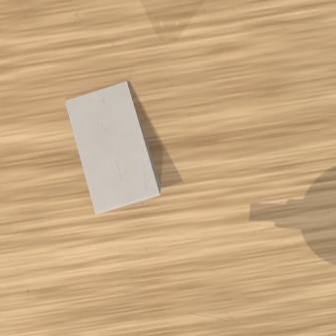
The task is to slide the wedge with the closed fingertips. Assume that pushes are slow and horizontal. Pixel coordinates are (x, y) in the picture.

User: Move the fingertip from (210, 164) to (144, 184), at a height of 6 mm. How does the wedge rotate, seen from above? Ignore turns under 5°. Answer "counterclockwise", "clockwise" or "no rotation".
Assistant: clockwise
